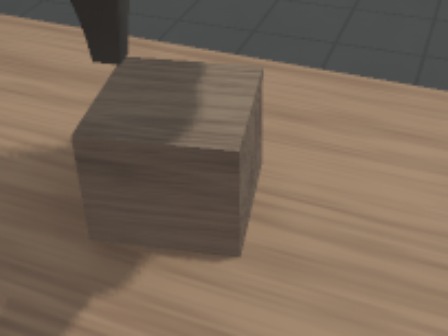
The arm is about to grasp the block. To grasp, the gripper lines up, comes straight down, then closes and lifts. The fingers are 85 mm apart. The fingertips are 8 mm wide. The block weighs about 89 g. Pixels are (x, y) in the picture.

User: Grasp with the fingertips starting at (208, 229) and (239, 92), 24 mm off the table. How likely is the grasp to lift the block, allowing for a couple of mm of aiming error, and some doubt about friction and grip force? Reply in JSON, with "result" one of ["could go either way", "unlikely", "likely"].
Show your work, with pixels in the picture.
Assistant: Way in: clear.
The fingers overlap it by 22 mm from their tips.
Width at the pads: 55 mm
Once gripped, the pads press on it head-on.
Weight: about 89 g
Center of mass: (178, 151), 18 mm horizontally from the middle of where it's gripped
The pads can hold that.
Answer: {"result": "likely"}
